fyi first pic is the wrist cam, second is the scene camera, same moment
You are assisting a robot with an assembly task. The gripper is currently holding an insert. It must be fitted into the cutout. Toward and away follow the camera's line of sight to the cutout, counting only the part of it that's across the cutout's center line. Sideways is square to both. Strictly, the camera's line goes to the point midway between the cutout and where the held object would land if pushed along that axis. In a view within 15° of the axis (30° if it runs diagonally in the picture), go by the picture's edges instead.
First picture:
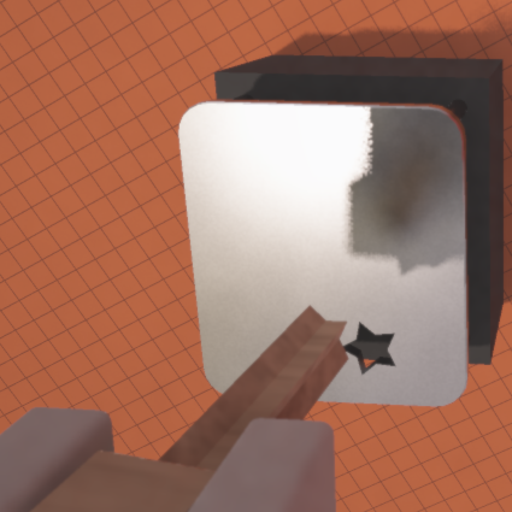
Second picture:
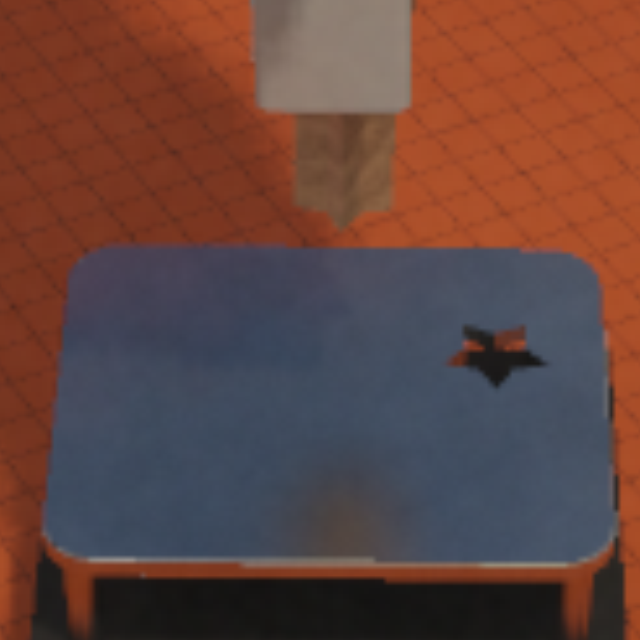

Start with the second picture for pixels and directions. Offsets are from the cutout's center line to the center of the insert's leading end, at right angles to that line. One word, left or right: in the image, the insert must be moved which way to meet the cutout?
right
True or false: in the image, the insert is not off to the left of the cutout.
False
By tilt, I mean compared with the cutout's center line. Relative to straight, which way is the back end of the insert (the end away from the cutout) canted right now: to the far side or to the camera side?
Camera side
